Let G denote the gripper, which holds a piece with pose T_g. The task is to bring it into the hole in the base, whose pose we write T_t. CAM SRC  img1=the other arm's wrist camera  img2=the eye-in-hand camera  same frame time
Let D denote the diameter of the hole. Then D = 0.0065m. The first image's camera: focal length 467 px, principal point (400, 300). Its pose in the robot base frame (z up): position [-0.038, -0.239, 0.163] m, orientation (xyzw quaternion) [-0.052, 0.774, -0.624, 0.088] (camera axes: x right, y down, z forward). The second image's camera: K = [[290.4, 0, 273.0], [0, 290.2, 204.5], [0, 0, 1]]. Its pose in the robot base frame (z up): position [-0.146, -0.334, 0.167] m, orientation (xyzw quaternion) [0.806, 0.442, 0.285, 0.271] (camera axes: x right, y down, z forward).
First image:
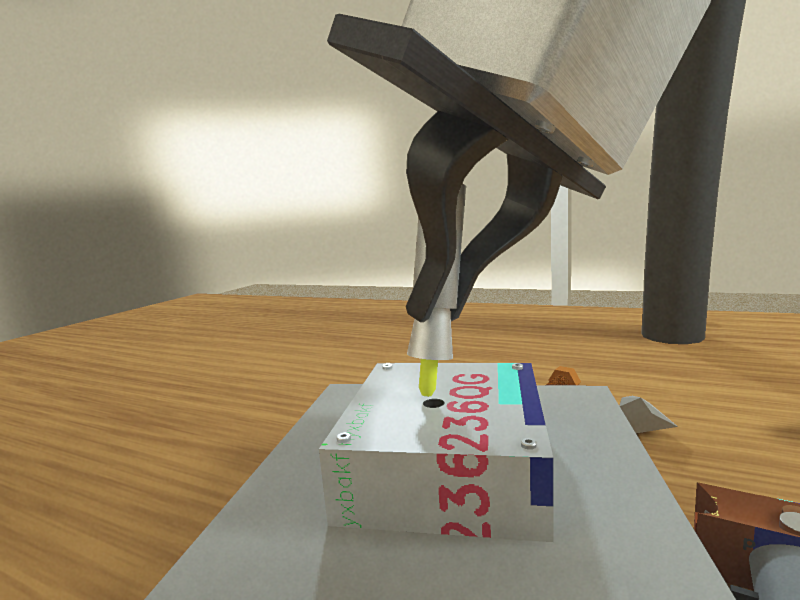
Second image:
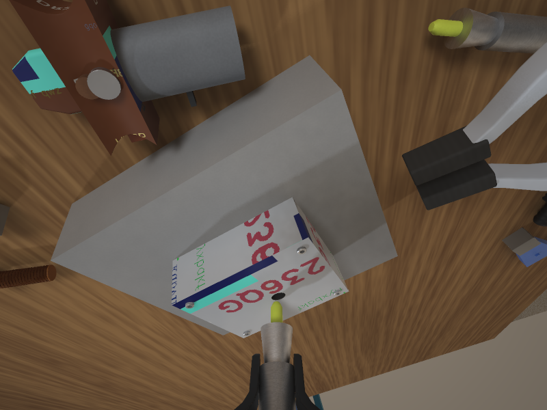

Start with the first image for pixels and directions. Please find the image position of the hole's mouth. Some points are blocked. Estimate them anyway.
(433, 403)

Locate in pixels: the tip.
(426, 395)

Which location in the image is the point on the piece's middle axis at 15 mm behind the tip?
(430, 350)

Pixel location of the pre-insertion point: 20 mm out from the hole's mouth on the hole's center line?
(430, 344)

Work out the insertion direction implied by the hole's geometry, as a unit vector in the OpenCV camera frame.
[0.07, 0.98, 0.20]

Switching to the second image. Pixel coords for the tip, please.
(276, 302)

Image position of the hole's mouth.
(278, 296)

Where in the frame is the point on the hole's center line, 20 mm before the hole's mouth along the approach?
(288, 336)

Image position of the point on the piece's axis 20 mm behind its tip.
(276, 344)

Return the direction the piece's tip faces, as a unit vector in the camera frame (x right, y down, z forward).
[0.00, -0.70, 0.72]

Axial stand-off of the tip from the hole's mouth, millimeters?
1.4 mm

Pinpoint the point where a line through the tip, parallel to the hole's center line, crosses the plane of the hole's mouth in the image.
(275, 300)

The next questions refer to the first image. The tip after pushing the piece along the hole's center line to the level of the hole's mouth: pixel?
(426, 399)

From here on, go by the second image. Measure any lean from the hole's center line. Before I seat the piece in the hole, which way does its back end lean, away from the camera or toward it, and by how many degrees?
Toward the camera, by 2 degrees.

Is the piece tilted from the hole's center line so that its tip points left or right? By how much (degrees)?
13° right

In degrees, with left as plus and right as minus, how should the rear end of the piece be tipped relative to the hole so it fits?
-13°

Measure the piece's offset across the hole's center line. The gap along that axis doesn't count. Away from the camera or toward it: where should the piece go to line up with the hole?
Toward it

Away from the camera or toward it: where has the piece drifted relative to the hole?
Away from it
